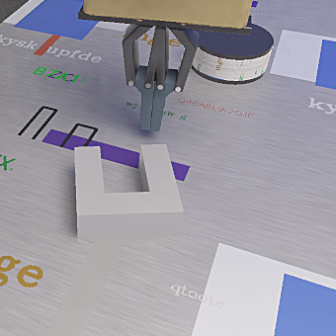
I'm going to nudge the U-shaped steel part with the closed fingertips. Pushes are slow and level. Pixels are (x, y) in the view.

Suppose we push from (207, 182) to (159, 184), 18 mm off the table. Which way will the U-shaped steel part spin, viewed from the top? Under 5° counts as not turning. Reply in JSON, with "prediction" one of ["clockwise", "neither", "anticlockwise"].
{"prediction": "neither"}

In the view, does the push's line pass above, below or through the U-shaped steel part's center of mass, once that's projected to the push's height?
Through it

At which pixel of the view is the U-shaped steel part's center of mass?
(124, 193)

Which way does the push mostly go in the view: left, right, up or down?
left
